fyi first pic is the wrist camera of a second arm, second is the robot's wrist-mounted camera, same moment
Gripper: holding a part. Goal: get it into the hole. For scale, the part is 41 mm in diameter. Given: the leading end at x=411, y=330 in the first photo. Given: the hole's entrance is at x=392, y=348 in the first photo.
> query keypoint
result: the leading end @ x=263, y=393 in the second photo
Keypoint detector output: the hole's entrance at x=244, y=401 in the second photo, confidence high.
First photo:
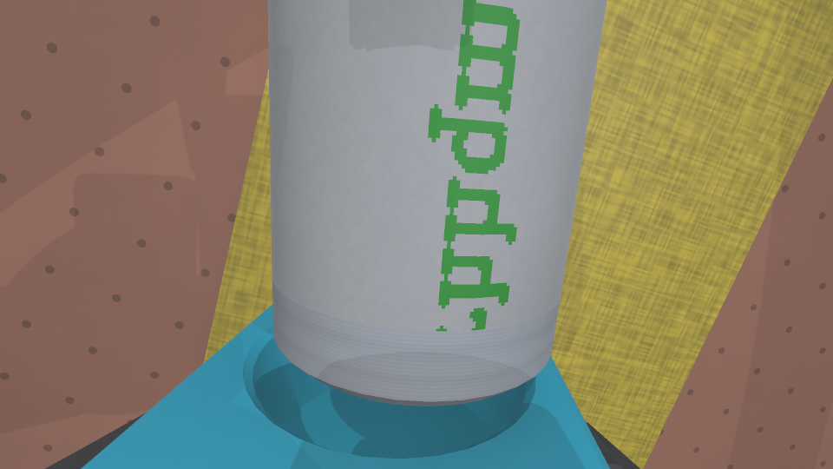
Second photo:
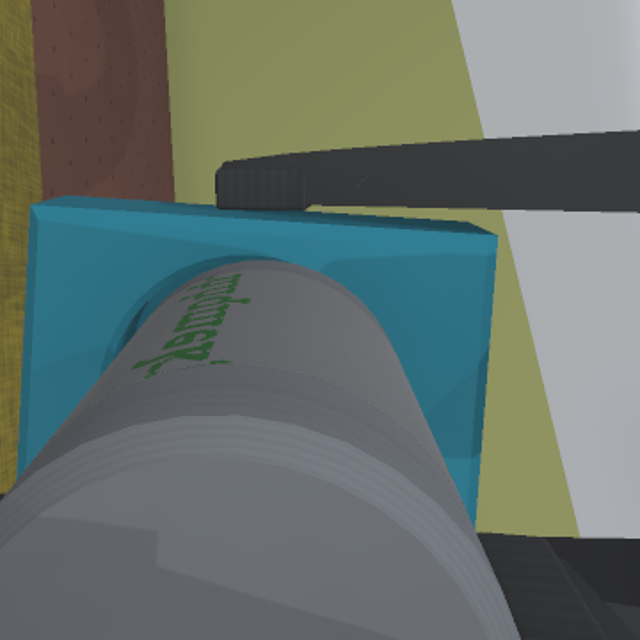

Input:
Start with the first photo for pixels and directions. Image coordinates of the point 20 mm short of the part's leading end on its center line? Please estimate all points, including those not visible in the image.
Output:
x=420, y=203
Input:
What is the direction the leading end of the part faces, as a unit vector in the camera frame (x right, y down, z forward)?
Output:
[-0.06, 0.98, 0.21]
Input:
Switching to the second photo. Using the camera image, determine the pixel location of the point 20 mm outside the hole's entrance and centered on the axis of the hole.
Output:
x=237, y=454
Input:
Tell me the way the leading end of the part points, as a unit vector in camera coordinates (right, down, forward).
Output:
[0.04, -0.05, 1.00]
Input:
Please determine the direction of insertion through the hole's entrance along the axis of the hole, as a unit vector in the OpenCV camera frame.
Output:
[0.02, -0.05, 1.00]
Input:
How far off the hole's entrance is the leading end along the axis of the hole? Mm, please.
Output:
5 mm
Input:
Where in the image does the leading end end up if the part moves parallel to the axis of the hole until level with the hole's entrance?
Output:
x=263, y=382
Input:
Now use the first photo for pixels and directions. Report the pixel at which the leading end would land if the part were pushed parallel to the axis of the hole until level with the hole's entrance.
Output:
x=409, y=360
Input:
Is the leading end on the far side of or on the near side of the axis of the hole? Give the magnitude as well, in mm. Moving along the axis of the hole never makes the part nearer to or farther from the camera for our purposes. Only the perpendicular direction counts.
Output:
3 mm to the near side
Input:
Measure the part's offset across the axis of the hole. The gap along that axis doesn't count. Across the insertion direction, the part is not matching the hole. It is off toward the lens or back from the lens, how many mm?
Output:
Toward the lens, 3 mm.
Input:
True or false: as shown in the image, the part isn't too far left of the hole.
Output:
True
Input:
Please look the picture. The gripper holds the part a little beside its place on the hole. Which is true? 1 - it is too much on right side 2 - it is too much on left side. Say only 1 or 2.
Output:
1
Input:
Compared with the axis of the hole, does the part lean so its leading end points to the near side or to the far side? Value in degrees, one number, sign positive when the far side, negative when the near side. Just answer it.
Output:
-1
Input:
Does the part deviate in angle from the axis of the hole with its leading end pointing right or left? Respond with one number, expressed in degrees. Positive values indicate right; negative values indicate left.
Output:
0
